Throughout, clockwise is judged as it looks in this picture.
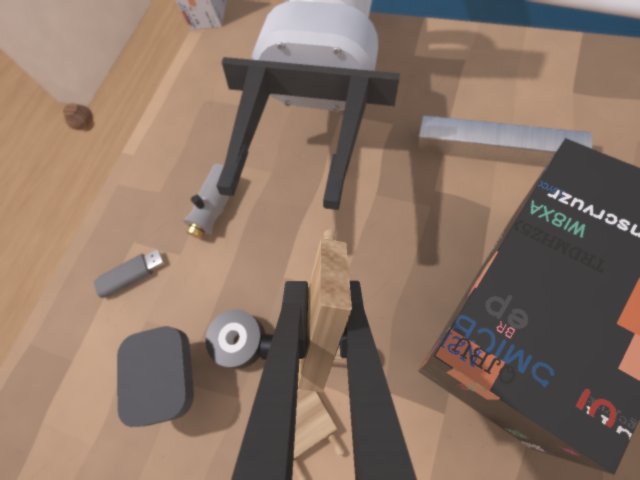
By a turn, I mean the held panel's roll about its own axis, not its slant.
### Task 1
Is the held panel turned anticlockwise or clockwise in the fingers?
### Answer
clockwise
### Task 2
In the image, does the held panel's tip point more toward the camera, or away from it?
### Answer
away
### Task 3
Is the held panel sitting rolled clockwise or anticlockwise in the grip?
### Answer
clockwise
